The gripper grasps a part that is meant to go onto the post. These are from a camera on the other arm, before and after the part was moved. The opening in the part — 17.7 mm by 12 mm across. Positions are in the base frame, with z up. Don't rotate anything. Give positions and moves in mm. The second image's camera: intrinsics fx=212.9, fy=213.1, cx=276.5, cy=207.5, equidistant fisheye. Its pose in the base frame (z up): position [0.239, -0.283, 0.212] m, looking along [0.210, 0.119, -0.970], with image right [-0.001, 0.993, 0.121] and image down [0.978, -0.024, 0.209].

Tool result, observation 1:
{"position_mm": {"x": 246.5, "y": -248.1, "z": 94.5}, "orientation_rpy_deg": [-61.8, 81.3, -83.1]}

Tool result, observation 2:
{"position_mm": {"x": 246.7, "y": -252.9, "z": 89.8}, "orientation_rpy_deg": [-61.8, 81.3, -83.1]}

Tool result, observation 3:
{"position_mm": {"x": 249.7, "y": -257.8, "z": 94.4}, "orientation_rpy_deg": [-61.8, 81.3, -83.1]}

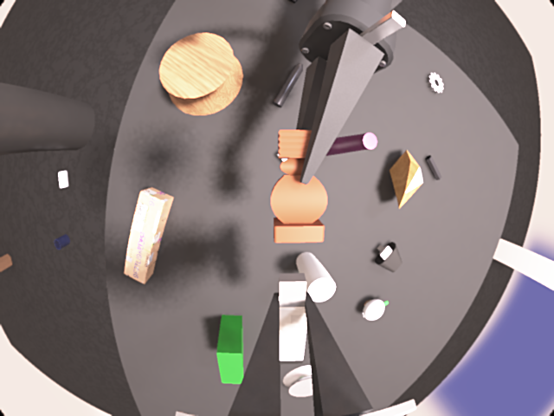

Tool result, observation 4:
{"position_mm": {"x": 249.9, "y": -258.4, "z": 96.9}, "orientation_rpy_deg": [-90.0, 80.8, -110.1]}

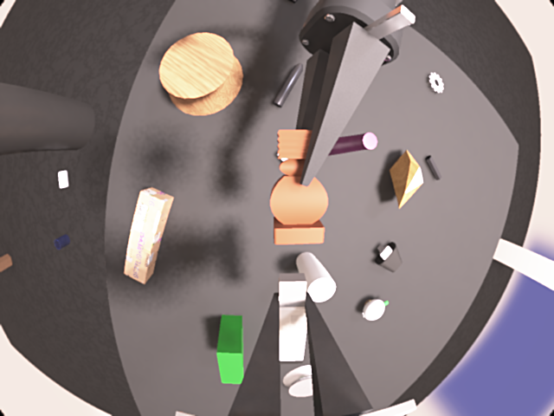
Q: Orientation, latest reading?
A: [-90.0, 80.8, -110.1]

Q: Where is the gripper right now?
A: {"x": 249.9, "y": -258.4, "z": 96.9}

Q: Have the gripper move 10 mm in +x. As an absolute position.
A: {"x": 259.9, "y": -258.4, "z": 96.9}
